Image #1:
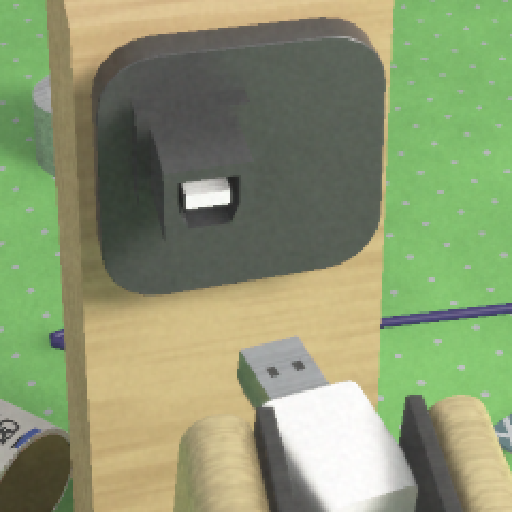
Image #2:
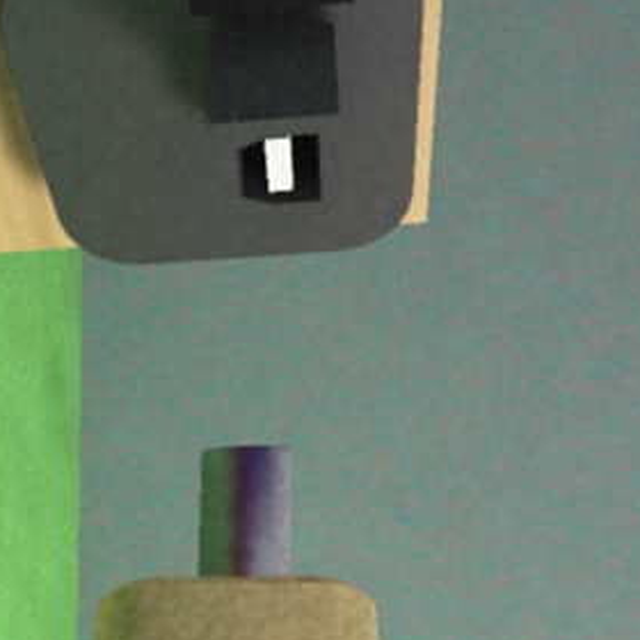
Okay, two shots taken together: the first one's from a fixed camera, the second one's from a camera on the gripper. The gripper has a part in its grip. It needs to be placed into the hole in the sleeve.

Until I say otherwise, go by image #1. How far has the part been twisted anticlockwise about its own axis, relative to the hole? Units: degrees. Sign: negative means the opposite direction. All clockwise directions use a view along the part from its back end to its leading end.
-5.3

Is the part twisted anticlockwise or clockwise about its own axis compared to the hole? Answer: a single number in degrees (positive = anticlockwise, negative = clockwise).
-5.3

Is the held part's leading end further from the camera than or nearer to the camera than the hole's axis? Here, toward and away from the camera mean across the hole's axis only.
further

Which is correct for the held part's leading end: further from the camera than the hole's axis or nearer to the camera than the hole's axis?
further

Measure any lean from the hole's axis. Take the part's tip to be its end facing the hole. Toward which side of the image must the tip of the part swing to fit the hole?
Right

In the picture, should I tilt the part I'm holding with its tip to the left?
No

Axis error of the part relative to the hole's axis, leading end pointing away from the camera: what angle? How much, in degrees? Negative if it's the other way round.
-4.9

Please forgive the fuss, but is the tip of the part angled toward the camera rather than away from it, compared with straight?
Yes

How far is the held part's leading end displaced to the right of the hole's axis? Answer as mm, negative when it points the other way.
1
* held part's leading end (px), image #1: (265, 363)
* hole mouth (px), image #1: (209, 202)
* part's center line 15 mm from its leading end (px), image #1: (312, 438)
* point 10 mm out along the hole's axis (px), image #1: (222, 242)
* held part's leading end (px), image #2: (245, 462)
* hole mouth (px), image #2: (279, 171)
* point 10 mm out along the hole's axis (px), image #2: (281, 247)
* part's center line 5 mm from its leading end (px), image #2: (244, 518)
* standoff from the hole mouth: 33 mm
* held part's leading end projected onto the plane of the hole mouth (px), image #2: (243, 185)
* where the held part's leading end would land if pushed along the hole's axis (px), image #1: (219, 222)
